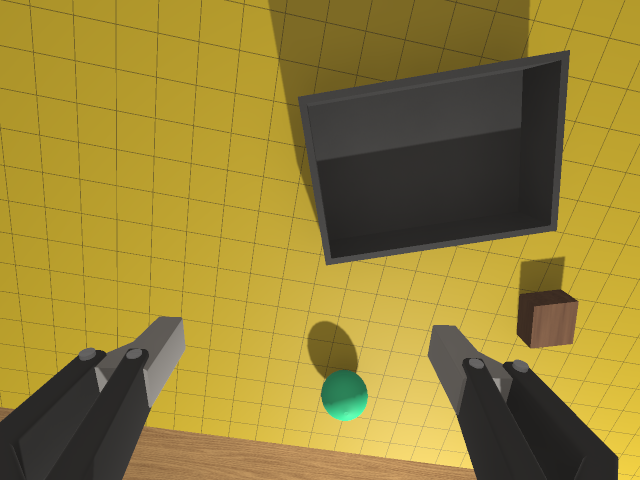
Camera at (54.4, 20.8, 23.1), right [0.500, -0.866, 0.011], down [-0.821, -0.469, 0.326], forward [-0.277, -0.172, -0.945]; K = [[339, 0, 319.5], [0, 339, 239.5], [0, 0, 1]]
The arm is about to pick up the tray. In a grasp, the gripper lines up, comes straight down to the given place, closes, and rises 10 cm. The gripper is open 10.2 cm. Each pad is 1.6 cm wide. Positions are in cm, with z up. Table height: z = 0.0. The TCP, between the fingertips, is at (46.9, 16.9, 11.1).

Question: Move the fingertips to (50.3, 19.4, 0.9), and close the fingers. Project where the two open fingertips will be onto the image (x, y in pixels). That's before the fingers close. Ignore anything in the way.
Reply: (226, 187) and (381, 194)

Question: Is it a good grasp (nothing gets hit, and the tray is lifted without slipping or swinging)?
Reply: Yes.

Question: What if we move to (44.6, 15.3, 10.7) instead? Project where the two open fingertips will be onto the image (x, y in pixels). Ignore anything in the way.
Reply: (201, 383) and (427, 388)

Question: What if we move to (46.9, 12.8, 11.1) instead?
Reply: (274, 374) and (507, 380)

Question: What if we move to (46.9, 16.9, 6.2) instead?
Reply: (216, 281) and (402, 287)

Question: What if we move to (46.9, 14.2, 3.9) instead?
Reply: (267, 285) and (428, 290)
